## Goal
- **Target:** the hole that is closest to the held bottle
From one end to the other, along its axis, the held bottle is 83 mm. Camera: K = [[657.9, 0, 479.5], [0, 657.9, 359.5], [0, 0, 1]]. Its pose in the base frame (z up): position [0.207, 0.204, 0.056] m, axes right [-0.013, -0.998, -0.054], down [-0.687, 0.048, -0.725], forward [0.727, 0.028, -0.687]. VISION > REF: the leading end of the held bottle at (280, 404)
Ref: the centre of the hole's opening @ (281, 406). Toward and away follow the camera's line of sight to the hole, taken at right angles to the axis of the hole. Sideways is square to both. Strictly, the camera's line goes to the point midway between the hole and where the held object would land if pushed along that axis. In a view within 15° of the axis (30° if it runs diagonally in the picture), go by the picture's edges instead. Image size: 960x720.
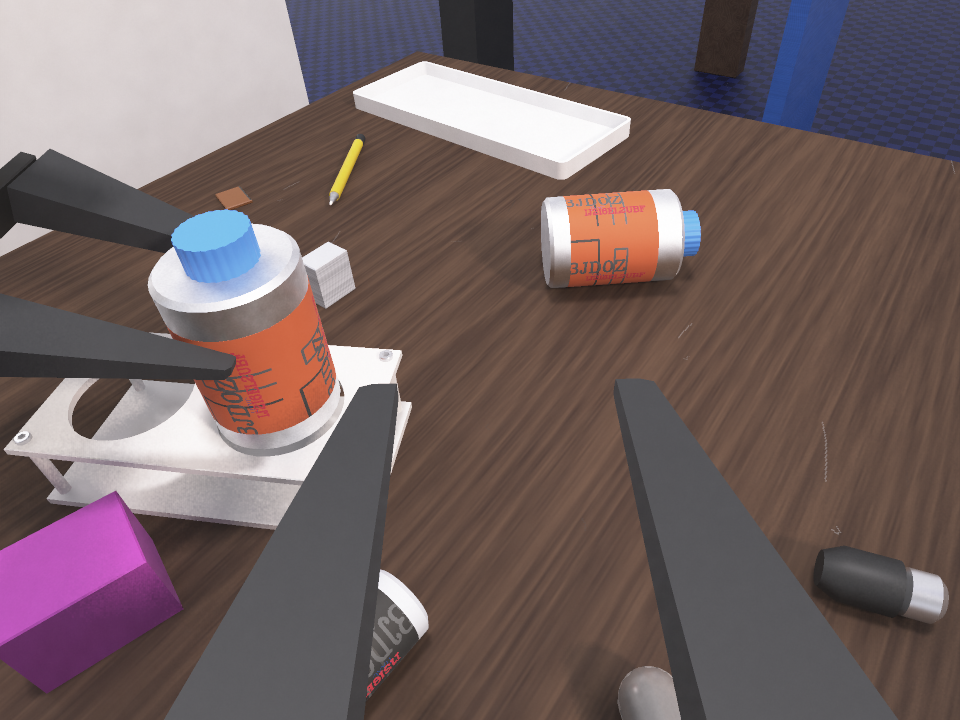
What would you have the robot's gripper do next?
It's lined up and straight, so guide it straight in.
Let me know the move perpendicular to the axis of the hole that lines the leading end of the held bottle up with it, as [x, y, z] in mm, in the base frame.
[0.2, 0.0, 0.0]
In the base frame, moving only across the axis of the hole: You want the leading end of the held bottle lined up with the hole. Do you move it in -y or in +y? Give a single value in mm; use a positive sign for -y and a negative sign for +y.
0.0
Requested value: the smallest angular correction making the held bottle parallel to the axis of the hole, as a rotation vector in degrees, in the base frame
[0, 0, 0]
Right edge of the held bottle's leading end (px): (333, 384)
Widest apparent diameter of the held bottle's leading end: 117 px
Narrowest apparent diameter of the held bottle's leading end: 77 px
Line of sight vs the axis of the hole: 46°
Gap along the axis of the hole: 1.6 mm
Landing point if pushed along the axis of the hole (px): (281, 406)
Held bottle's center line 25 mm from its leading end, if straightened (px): (263, 360)
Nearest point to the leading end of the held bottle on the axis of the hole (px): (280, 403)
